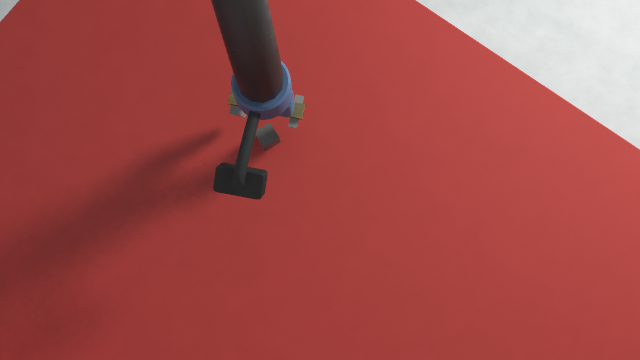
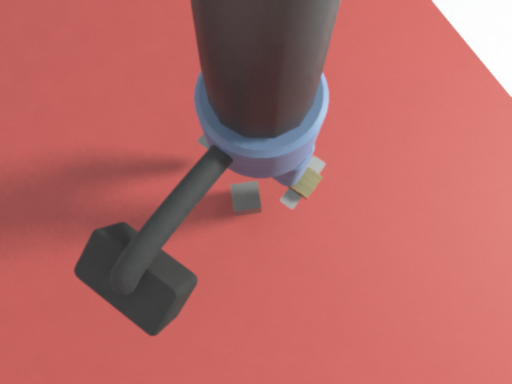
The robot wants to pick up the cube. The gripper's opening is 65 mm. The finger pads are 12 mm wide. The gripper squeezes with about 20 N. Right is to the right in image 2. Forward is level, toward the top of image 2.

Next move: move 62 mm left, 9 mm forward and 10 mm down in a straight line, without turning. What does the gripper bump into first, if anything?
The cube
